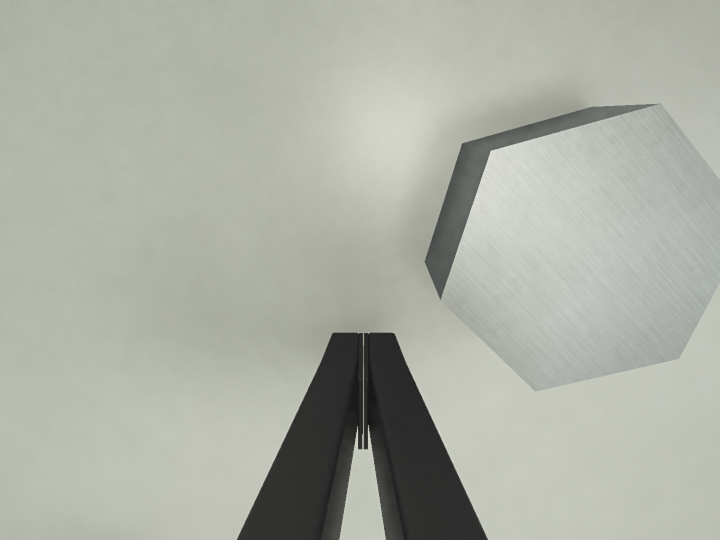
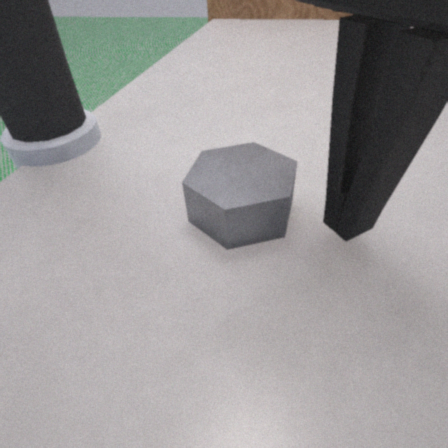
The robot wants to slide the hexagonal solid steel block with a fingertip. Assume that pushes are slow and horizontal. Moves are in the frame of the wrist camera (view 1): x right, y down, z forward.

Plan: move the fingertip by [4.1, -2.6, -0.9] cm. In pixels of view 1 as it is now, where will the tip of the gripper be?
[489, 287]

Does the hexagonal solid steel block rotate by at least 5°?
No
